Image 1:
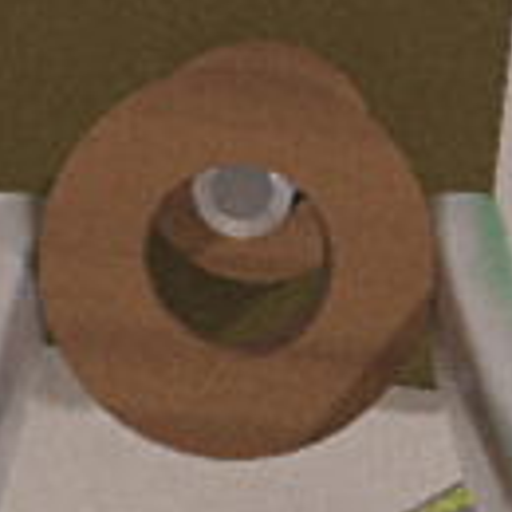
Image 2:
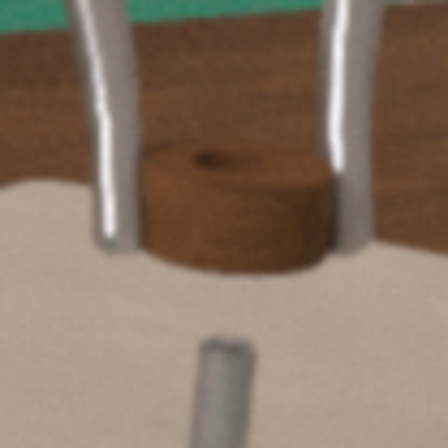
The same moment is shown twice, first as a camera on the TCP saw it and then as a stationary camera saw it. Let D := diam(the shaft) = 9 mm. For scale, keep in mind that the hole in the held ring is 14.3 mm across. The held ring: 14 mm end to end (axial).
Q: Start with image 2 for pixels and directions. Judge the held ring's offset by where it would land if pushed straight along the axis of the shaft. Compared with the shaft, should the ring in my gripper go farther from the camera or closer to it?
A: It should go closer to the camera.
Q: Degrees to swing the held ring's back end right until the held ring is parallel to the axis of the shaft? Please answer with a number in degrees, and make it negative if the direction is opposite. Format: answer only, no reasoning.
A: 2
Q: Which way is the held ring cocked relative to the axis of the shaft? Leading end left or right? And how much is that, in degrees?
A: Right, 2°
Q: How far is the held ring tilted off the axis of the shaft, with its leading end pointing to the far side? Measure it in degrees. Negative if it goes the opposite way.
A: 3
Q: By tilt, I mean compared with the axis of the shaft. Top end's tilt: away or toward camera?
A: toward
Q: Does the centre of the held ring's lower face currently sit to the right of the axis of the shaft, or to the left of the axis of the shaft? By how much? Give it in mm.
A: Left, 1.2 mm
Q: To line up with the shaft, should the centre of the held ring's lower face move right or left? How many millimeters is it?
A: Right, 1.2 mm
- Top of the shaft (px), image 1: (242, 189)
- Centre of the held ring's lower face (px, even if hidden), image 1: (236, 252)
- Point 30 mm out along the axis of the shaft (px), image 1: (226, 216)
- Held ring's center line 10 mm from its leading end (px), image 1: (236, 260)
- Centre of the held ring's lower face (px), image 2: (231, 248)
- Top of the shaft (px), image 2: (229, 337)
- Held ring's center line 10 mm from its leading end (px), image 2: (236, 185)
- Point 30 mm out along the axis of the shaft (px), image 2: (250, 144)
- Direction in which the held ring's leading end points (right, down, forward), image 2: [-0.08, 0.94, 0.34]
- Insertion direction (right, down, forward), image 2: [-0.11, 0.95, 0.28]
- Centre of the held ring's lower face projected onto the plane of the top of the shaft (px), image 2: (222, 329)
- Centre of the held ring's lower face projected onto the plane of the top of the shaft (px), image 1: (242, 237)
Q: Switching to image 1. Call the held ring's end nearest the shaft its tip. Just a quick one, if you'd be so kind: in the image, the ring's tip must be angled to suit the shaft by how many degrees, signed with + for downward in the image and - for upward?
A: -3°
